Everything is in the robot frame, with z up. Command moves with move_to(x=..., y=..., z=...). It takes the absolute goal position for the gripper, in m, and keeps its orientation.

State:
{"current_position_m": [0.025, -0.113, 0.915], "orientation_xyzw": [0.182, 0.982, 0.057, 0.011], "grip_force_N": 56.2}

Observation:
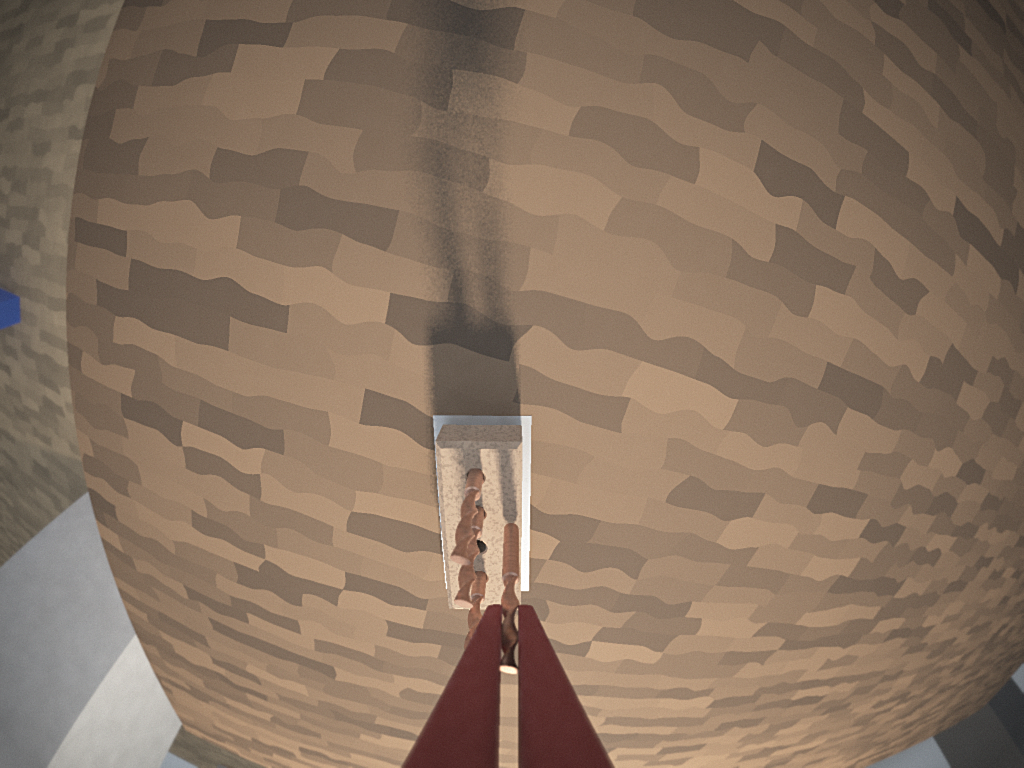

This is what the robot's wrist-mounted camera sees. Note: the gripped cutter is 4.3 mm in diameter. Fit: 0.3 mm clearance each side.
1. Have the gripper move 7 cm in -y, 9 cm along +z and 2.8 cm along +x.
move_to(x=0.053, y=-0.183, z=1.005)
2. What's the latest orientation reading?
[0.182, 0.982, 0.057, 0.011]
